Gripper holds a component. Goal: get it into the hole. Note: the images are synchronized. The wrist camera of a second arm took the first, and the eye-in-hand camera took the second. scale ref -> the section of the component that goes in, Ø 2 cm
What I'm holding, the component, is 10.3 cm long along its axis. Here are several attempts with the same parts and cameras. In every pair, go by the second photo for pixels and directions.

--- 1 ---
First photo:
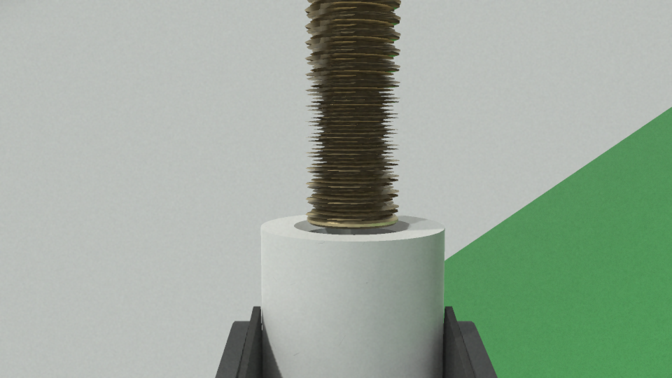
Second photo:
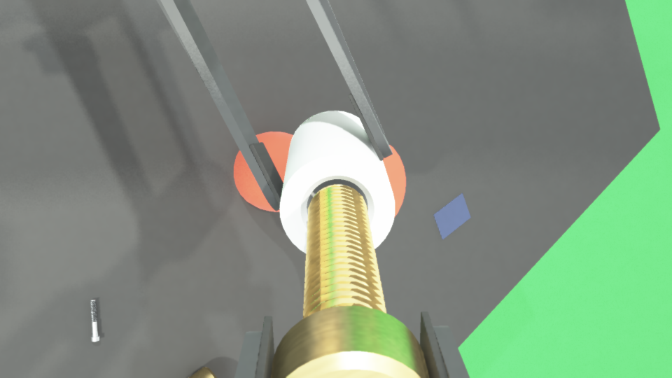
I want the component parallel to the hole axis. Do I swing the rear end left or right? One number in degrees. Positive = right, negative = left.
0
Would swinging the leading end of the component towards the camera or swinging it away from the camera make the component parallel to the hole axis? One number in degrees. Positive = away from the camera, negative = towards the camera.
0
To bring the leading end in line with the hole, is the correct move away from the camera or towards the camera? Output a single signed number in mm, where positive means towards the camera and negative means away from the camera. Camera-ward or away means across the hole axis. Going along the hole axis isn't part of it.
0
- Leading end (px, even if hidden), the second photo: (337, 210)
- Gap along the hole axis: 1 mm

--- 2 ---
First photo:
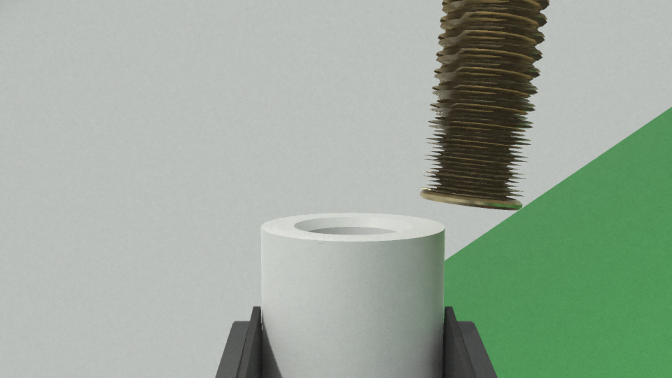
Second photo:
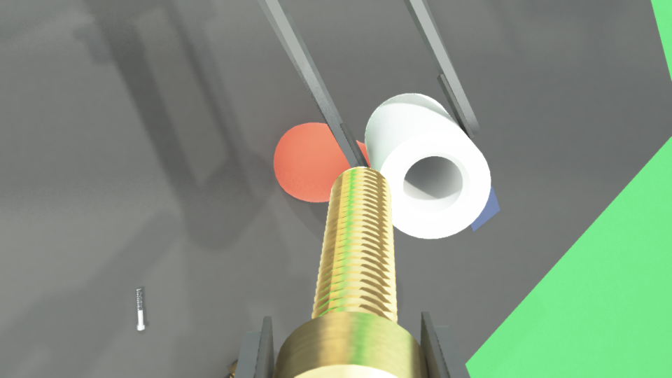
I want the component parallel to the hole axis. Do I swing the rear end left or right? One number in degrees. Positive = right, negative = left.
6
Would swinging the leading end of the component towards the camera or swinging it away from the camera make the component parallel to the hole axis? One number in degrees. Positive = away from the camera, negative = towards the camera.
3
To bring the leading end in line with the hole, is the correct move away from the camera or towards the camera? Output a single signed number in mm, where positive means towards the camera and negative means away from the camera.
-9
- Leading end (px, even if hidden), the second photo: (361, 192)
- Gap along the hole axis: 6 mm

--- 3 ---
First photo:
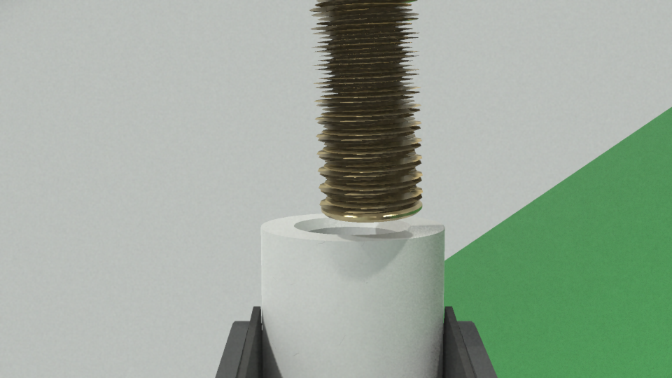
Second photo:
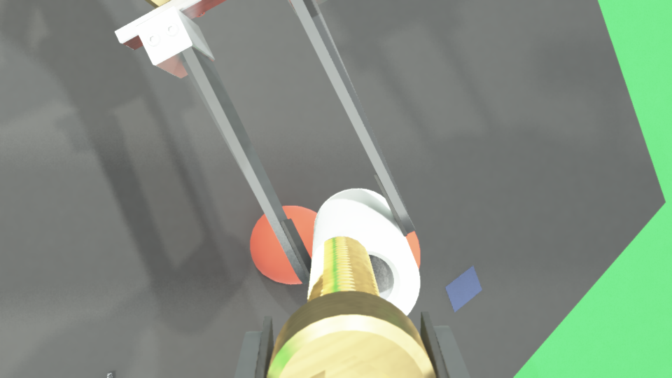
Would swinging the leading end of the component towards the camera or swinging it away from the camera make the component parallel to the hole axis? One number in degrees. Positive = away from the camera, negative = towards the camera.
-7
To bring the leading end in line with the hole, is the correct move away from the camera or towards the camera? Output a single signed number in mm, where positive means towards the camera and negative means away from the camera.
-10
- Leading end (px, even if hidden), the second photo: (341, 263)
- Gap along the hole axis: 5 mm

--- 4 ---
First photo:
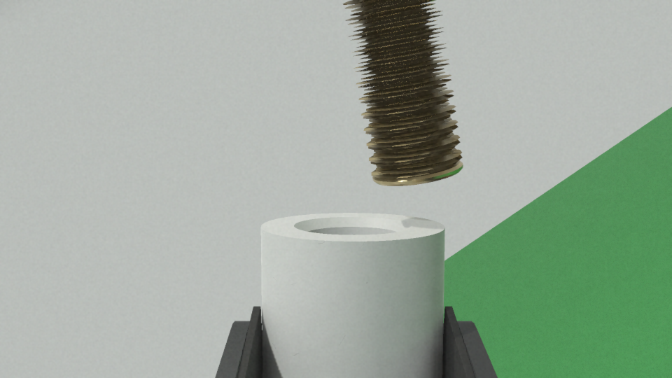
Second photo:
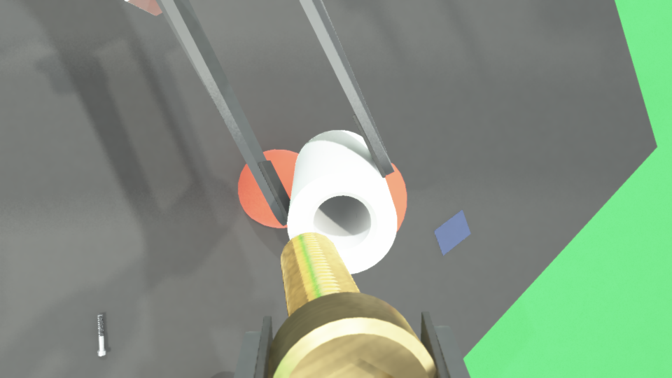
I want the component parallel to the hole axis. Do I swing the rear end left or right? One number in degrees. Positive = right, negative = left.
-6
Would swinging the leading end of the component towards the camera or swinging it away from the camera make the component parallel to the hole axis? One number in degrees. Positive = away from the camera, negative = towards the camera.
-11
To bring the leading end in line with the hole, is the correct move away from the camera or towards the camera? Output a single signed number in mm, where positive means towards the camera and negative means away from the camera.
8
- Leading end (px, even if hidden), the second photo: (309, 259)
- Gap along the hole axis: 10 mm

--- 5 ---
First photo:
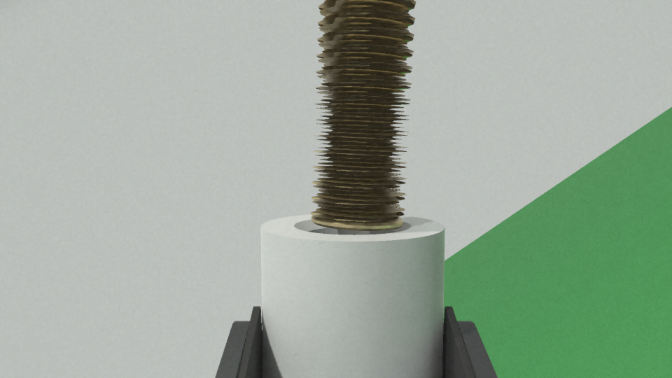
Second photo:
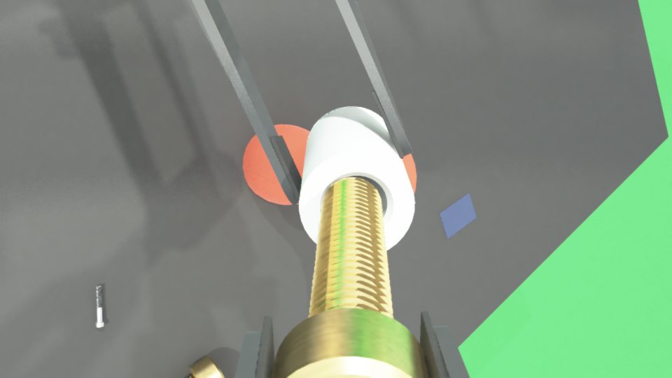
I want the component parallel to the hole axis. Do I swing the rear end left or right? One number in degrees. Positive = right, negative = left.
2
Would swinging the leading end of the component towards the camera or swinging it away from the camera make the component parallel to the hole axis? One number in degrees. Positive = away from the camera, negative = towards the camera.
1
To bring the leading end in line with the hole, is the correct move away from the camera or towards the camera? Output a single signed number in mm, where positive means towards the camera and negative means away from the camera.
-2
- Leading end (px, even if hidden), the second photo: (352, 203)
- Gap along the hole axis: 1 mm
